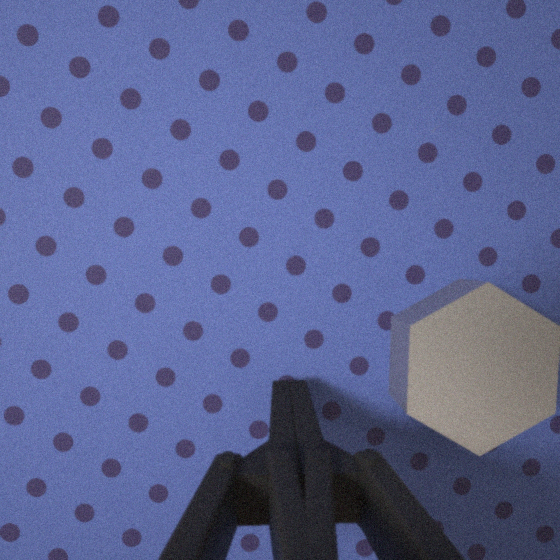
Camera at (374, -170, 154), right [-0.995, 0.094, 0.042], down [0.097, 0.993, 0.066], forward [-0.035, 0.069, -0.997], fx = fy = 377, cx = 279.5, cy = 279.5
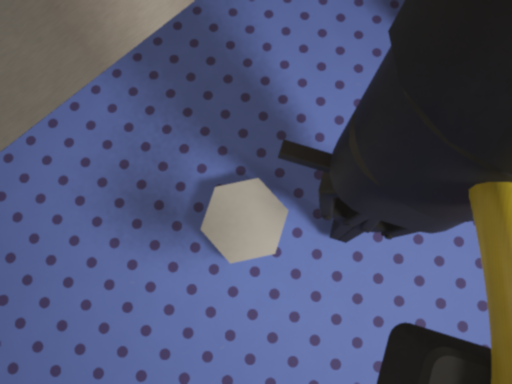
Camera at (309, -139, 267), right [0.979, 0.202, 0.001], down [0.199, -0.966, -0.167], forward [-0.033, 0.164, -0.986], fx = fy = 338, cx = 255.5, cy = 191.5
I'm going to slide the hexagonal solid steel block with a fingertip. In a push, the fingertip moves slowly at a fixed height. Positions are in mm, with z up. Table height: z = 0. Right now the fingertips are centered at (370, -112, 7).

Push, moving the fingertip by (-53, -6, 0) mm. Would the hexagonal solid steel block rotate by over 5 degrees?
No.

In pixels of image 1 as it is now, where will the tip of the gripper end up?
(417, 371)

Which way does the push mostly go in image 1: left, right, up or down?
right
